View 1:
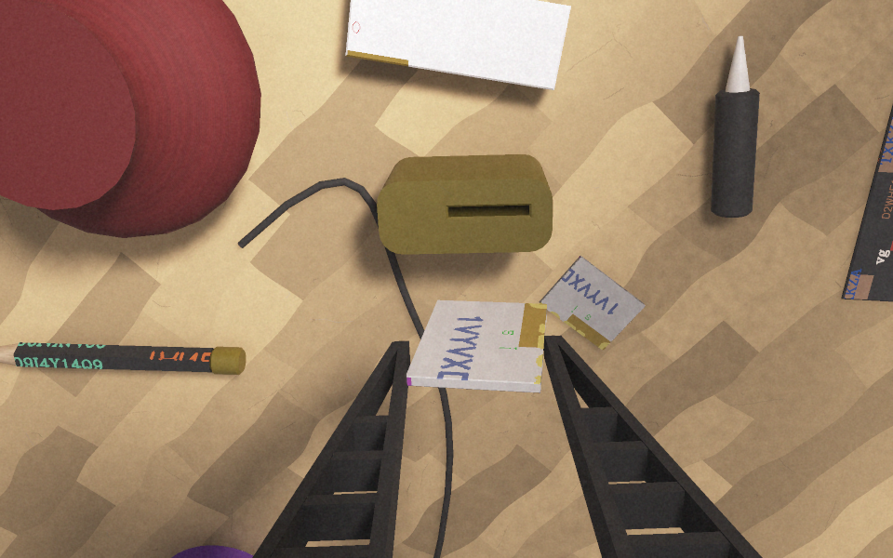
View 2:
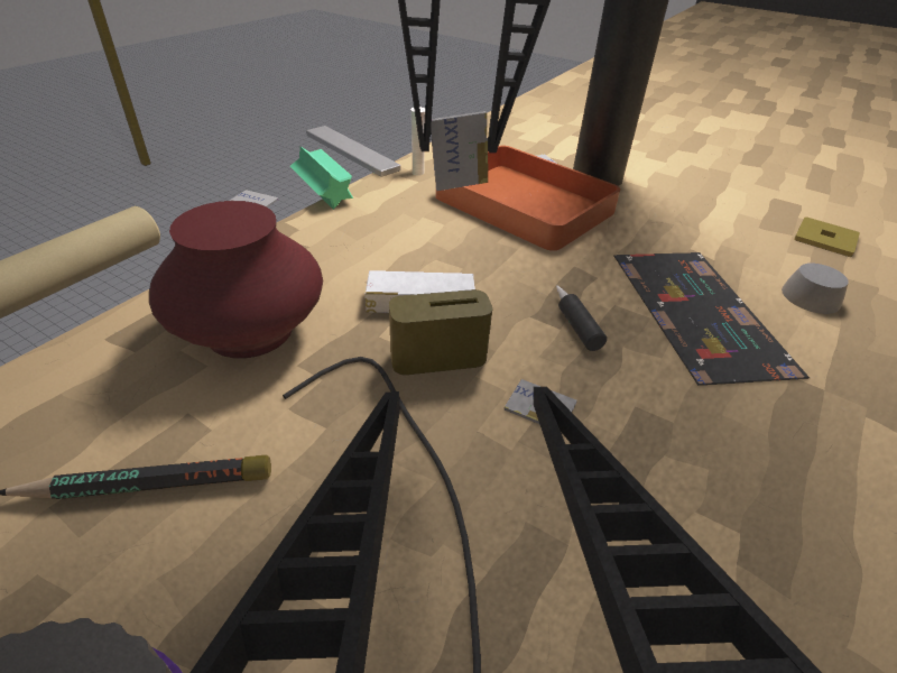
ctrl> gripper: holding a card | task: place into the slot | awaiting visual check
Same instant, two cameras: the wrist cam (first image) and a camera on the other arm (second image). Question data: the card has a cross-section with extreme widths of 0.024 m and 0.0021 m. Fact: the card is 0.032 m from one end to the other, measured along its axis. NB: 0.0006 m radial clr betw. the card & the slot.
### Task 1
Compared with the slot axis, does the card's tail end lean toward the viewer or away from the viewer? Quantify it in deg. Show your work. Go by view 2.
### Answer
If it were straight, the card would be seen about 65° from end-on
It's seen about 62° from end-on
Its tail end leans 65 - 62 = 3° toward the viewer, so its leading end points away from the viewer
Answer: 3 degrees toward

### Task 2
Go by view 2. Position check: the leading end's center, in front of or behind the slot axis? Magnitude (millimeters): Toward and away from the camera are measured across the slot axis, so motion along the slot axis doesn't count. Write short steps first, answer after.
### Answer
View 2: leading end at (462, 186), slot at (453, 302)
View 1: leading end at (491, 305), slot at (488, 211)
Let g be the gap along the axis, d the offset away from view 2's camera, and s the offset to the right in view 2
s ≈ 0.6 mm
In view 2 it looks 52.9 mm out along the axis: 0.8 g + 0.6 d = 52.9
In view 1 it looks 20.5 mm out along the axis: 0.28 g - 0.93 d + 0.24 s = 20.5
Solving: g = 67.3 mm, d = -1.6 mm
Answer: 1.6 mm in front

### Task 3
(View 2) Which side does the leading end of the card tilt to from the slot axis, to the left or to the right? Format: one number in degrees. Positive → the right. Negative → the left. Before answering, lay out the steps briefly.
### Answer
Leading end at (462, 186)
30 mm back along its center line: (458, 120)
If it were straight, that would be at (466, 118)
The difference has a component of 7.8 px to the left
At about 2.39 px/mm, that's 7.8 / 2.39 = 3.3 mm
Its tail end leans asin(3.3 / 30) = 6° that way, so its leading end points to the right
Answer: 6
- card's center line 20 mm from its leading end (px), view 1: (480, 351)
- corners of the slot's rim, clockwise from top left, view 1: (447, 207), (529, 205), (529, 215), (448, 217)
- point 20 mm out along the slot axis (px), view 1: (489, 231)
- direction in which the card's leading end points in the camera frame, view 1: [0.16, -0.39, 0.91]
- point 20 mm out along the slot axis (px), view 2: (455, 270)
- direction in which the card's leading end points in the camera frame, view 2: [0.07, 0.72, 0.69]
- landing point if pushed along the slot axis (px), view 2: (454, 304)
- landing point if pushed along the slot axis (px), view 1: (489, 218)

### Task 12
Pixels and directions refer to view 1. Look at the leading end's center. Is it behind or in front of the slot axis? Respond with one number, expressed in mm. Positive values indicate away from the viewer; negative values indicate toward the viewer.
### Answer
2.0

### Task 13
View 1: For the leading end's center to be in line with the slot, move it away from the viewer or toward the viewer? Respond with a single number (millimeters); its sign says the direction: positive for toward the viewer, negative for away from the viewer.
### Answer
2.0
